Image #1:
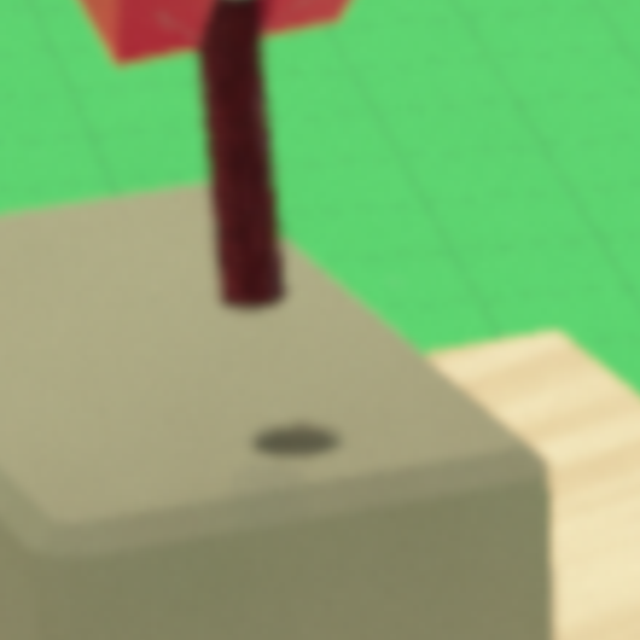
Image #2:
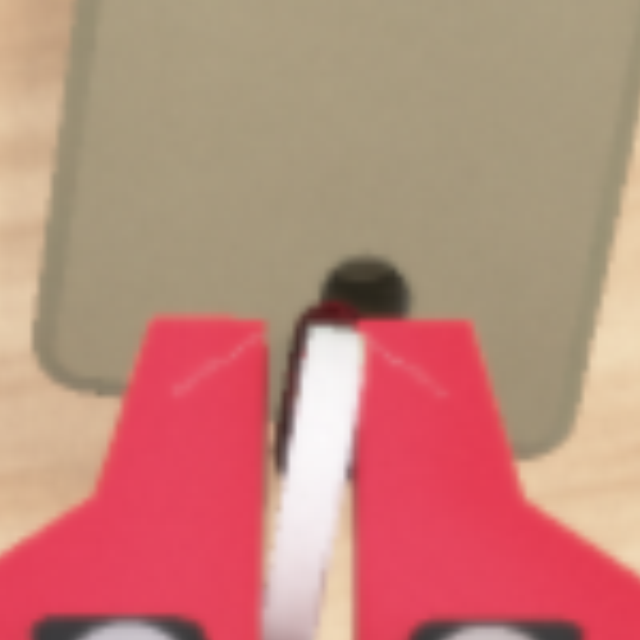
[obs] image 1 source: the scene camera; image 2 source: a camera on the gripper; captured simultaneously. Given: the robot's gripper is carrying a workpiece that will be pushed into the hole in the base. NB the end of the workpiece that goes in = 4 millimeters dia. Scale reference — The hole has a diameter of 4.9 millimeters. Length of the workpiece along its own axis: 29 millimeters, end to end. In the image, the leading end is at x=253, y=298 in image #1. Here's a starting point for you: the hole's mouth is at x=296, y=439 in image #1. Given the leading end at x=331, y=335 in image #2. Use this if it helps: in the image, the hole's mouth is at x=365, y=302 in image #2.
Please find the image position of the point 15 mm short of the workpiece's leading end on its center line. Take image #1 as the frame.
x=228, y=37
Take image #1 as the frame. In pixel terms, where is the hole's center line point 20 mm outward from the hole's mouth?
x=277, y=92
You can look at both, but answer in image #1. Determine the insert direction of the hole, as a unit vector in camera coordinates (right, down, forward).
[0.01, 0.86, 0.51]
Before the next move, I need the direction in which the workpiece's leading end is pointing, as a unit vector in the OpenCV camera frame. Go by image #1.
[0.04, 0.84, 0.54]
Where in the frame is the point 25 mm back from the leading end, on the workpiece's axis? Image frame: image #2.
x=309, y=505
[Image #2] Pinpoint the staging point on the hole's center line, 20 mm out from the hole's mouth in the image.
x=372, y=417
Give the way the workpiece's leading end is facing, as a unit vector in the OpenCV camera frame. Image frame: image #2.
[0.04, -0.35, 0.94]
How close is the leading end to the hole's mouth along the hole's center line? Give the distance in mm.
8.5 mm
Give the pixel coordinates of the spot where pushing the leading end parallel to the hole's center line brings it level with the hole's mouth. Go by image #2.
x=330, y=291
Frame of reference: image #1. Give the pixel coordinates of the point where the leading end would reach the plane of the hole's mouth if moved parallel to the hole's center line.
x=261, y=443
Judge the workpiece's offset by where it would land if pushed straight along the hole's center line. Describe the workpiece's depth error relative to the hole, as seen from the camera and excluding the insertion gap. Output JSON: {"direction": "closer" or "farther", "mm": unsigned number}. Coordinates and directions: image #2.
{"direction": "closer", "mm": 0.7}
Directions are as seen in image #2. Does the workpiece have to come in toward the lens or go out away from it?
out
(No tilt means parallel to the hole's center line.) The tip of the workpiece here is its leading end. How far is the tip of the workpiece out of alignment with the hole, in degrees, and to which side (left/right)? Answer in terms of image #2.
2 degrees, right
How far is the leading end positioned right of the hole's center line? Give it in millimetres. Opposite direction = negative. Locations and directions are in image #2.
-1.9
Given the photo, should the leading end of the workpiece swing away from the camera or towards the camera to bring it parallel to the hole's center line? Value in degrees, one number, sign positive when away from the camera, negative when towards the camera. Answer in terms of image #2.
0
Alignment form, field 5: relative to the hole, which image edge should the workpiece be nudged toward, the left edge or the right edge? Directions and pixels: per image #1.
Right edge
